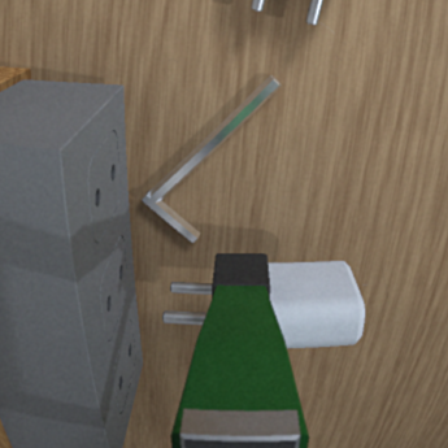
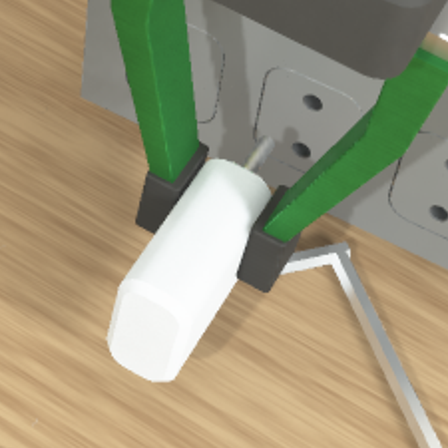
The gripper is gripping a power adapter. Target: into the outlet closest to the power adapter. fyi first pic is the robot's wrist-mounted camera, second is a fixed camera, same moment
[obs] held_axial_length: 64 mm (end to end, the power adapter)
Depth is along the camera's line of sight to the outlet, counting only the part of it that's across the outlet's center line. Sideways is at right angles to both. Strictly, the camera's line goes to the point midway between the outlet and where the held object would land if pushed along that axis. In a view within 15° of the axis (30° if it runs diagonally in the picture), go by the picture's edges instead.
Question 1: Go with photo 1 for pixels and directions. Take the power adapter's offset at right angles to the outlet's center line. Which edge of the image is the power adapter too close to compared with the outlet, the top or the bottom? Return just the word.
bottom

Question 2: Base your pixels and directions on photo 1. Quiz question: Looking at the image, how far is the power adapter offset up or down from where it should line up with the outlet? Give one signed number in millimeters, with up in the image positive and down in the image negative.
-3.3 mm

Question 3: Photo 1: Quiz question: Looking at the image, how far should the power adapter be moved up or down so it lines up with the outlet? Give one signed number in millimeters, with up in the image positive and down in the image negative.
+3.3 mm

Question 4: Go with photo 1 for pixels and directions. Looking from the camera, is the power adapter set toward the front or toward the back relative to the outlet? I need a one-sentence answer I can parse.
It is set toward the back.
